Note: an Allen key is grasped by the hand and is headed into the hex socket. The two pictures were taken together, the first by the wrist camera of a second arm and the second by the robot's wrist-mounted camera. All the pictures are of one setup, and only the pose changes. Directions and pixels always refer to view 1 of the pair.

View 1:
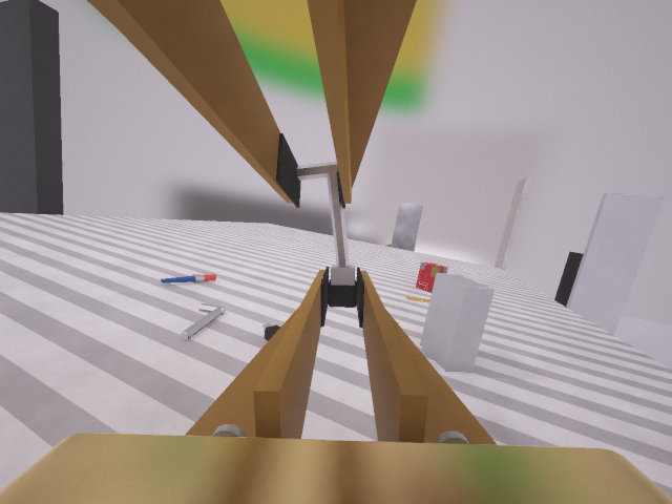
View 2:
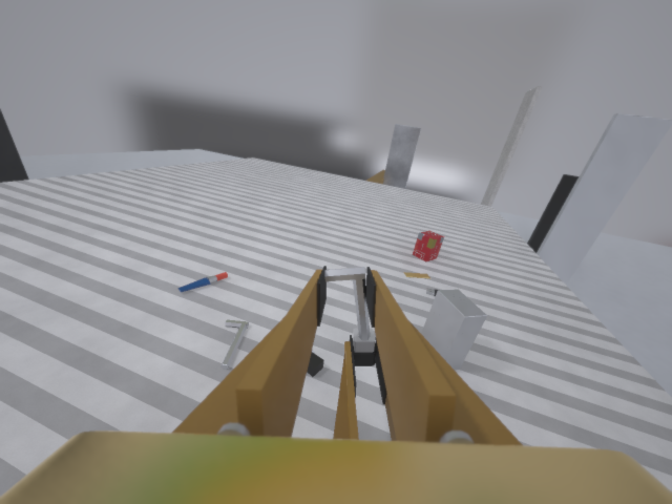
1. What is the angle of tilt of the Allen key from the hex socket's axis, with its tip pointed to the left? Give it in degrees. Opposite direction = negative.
-7
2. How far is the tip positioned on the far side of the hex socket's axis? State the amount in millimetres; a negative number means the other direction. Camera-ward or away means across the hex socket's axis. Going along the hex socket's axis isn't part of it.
-2.8
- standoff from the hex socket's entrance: 0.5 mm

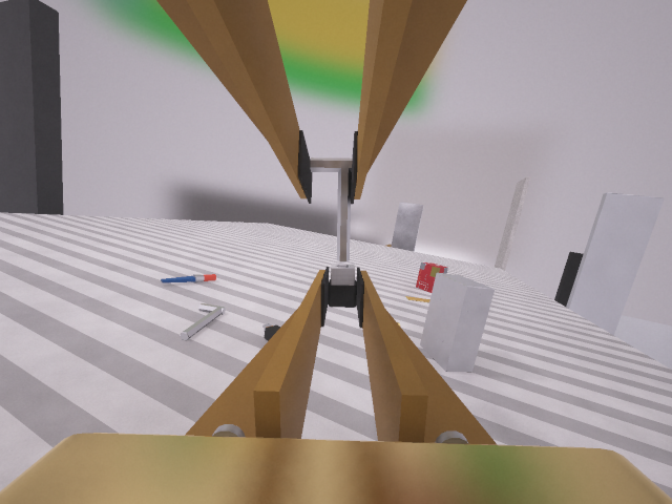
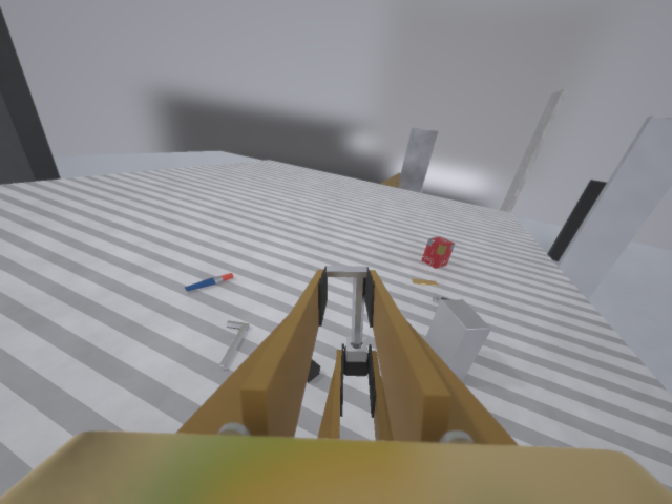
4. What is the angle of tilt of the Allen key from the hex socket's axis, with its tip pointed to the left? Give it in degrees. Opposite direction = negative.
0
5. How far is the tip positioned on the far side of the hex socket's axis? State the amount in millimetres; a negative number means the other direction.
0.0
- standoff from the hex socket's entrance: 3.1 mm

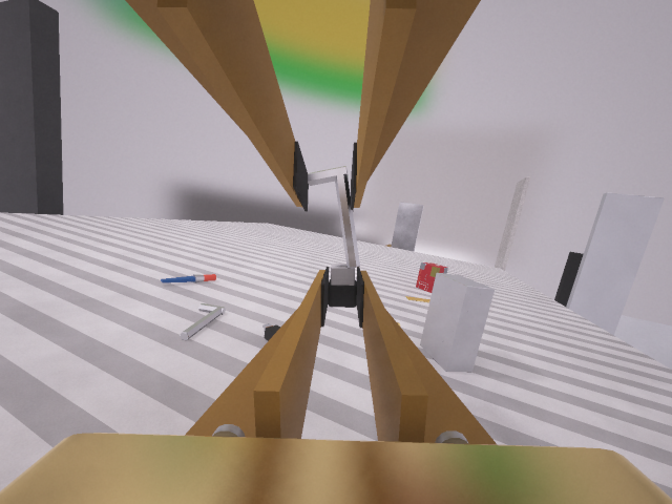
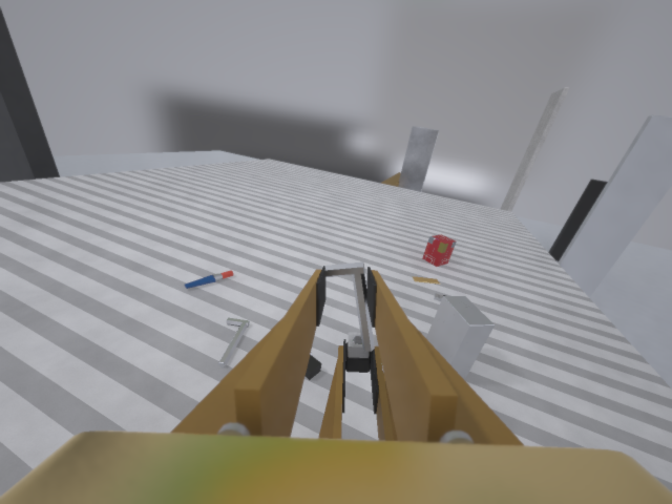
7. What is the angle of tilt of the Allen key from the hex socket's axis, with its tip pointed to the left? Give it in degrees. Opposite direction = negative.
-9
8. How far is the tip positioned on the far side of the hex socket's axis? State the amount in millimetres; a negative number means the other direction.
-8.5
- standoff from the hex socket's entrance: 1.0 mm

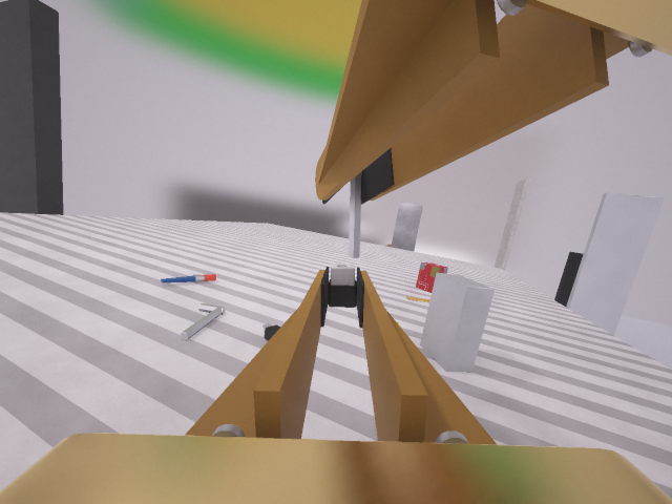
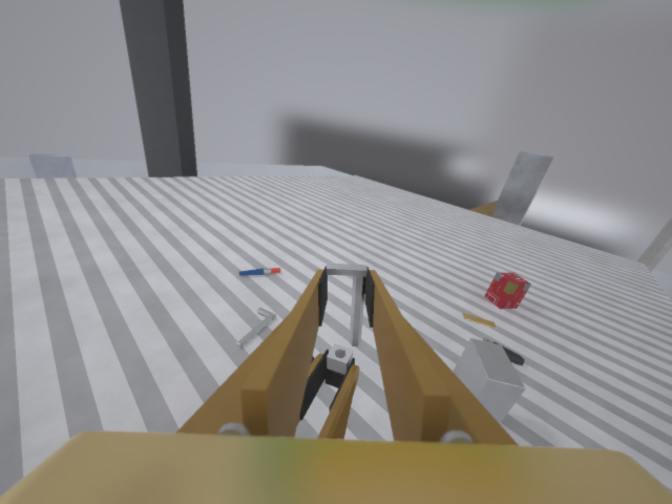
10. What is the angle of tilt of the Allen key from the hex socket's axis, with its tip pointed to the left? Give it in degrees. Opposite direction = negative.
0
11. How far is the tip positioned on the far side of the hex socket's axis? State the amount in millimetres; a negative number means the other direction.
+8.6
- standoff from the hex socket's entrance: 3.8 mm

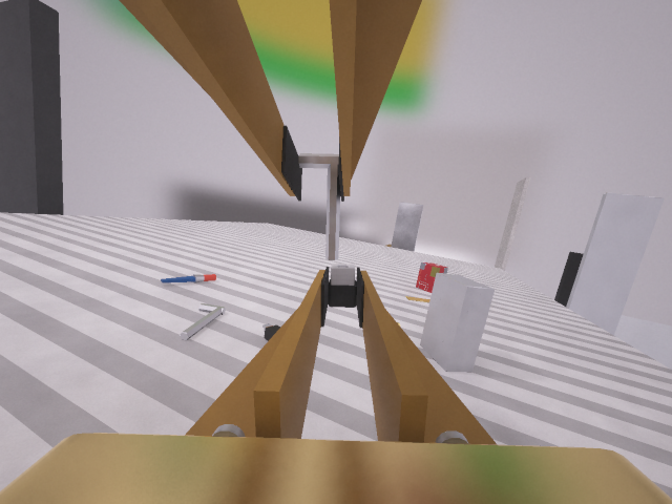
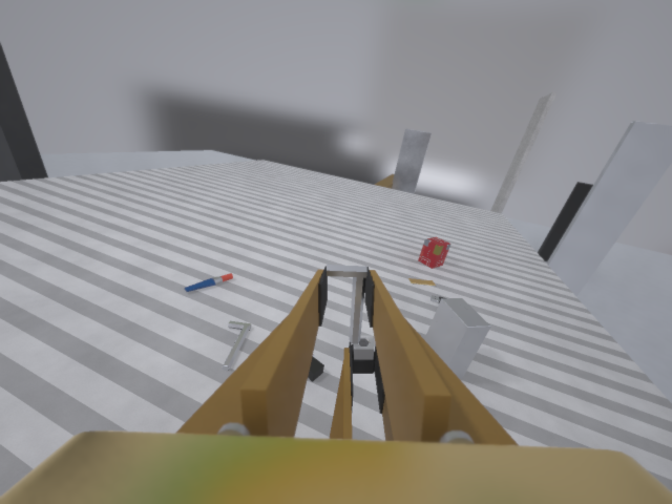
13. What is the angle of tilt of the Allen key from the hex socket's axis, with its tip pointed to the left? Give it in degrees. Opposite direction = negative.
+1
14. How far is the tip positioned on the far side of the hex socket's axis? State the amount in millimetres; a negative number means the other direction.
-3.2
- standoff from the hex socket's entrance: 4.6 mm

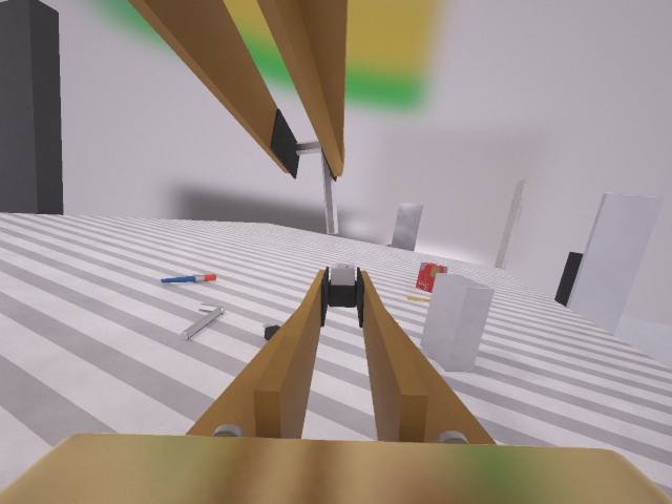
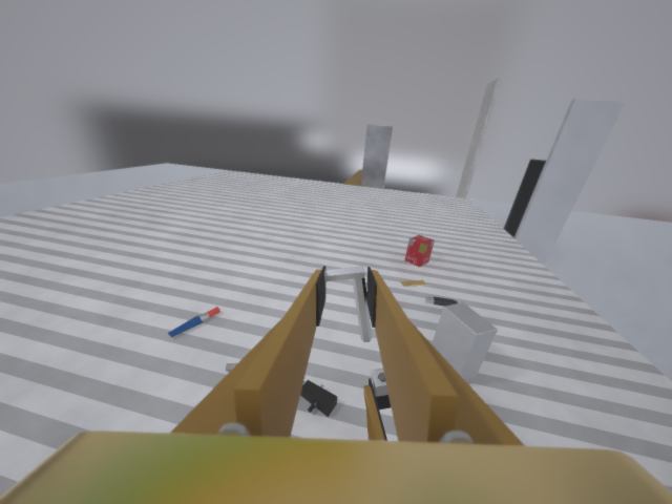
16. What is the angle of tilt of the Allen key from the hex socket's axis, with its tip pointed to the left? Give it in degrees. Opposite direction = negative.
-5
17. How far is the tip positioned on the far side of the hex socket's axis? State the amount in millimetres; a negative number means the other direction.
+18.0
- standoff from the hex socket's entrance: 18.1 mm
